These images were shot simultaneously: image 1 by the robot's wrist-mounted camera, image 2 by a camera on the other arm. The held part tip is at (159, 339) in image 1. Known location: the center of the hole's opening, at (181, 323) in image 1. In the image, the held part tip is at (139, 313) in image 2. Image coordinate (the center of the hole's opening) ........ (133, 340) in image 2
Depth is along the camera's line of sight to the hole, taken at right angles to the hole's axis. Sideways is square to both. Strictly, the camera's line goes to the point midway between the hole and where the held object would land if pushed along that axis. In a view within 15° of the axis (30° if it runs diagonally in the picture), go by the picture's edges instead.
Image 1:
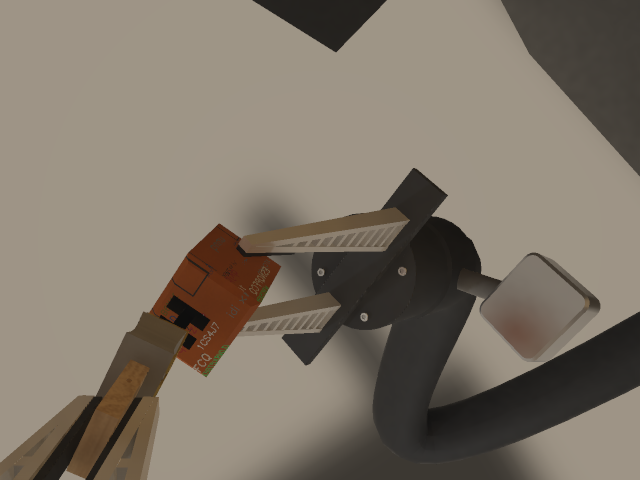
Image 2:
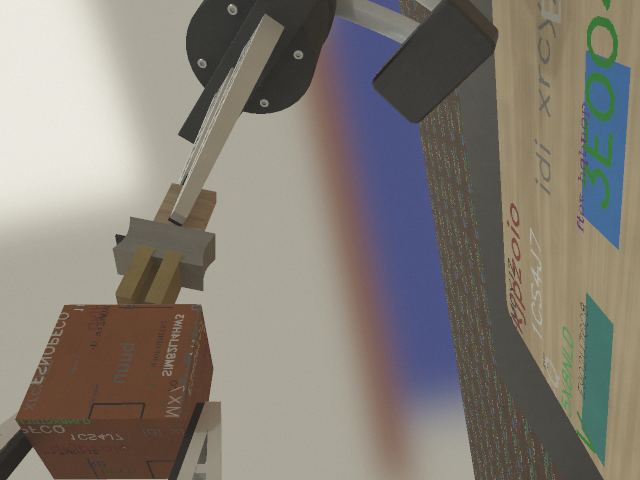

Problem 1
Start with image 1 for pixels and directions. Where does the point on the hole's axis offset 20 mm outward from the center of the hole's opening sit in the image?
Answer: (156, 353)

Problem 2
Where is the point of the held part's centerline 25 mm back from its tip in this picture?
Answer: (135, 377)

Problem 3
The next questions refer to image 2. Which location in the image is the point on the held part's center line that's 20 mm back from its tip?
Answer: (162, 263)

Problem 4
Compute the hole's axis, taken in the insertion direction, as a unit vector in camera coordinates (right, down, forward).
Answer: [0.01, 0.67, -0.75]

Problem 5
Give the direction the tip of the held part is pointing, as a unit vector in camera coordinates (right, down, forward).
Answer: [-0.14, 0.71, -0.69]

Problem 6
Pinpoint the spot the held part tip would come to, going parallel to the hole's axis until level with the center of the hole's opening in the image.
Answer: (130, 344)

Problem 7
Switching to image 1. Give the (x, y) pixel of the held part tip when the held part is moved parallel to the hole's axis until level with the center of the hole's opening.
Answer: (174, 322)

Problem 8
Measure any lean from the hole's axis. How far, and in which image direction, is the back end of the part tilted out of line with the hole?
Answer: 4° to the right

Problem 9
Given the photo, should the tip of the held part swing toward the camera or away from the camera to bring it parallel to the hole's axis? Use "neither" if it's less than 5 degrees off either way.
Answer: Toward

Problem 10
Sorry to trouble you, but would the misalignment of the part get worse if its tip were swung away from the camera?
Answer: Yes

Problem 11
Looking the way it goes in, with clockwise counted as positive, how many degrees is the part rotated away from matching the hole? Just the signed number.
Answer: -7

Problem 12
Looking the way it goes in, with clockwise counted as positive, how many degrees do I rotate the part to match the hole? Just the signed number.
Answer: +7

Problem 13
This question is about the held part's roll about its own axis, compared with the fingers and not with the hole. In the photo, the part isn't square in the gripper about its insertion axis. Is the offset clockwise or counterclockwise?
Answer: Clockwise

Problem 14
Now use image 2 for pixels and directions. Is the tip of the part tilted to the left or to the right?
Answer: The tip is tilted to the left.

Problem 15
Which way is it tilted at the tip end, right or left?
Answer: left
